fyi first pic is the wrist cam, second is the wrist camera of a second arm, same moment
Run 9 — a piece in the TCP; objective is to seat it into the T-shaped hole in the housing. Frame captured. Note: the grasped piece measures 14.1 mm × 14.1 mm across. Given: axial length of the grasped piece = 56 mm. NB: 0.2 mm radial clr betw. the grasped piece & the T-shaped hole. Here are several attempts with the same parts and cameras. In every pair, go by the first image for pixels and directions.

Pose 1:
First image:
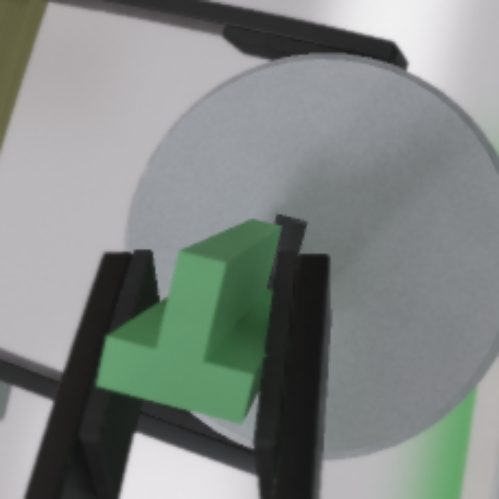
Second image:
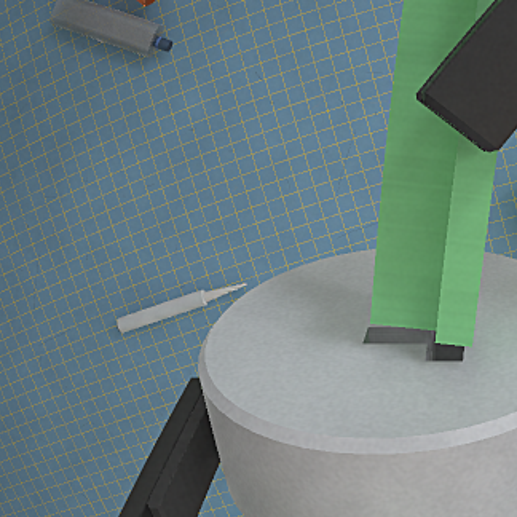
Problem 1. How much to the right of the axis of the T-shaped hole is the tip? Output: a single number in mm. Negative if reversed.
-2.8

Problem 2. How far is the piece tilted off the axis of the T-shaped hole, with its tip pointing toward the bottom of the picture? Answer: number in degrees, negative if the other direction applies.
-9

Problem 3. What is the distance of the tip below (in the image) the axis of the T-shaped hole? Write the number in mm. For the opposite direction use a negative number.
0.8

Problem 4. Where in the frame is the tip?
x=255, y=269

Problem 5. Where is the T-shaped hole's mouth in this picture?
x=279, y=265

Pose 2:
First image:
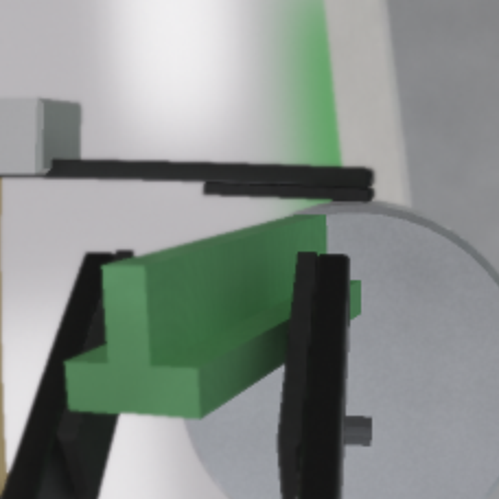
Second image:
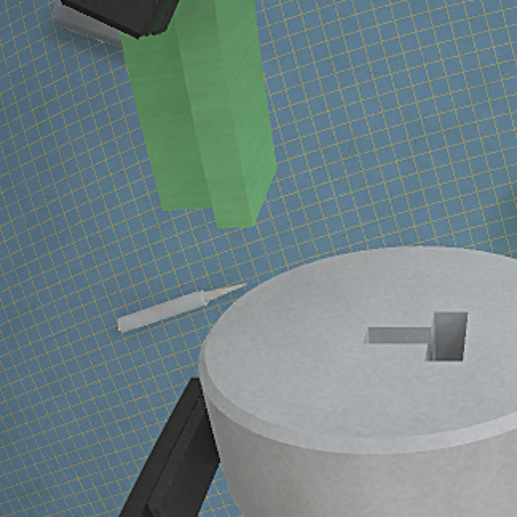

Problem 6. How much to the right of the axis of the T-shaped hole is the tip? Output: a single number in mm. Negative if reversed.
-1.1

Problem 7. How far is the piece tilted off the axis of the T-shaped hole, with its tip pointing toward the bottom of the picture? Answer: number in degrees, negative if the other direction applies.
-1

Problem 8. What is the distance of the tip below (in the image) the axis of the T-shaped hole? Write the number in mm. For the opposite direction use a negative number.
-25.9

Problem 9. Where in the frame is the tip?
x=312, y=263

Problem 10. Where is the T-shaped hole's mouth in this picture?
x=328, y=403
